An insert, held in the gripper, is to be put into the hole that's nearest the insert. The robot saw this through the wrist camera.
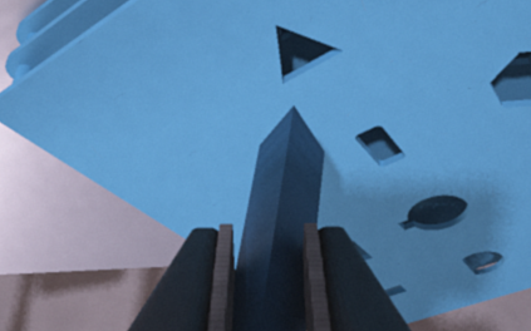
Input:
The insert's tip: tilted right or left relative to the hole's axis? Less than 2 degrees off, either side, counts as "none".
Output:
Right
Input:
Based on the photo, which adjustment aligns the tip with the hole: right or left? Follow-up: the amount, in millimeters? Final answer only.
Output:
2.5 mm right
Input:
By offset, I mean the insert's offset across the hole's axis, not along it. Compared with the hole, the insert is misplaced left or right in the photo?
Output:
Left
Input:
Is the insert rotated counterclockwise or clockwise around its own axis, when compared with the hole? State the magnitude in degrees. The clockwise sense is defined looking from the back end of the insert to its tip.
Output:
36 degrees clockwise
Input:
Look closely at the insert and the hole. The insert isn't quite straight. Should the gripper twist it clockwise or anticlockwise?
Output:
anticlockwise
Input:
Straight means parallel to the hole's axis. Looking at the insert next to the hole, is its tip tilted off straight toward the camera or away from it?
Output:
Its tip is tilted off away from the camera.
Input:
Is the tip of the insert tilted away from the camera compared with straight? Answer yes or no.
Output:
yes
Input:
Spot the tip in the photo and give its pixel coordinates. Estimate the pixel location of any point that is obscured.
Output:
[293, 131]
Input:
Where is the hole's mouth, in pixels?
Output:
[300, 54]
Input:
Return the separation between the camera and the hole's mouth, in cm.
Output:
15.2 cm
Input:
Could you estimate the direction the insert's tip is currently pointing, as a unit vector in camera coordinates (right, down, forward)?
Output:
[0.10, -0.80, 0.59]
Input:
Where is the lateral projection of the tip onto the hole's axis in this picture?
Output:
[304, 132]
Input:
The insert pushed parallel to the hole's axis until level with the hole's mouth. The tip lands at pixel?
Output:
[290, 54]
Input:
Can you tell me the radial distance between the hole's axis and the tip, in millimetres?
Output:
2.5
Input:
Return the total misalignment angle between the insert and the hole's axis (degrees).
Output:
8
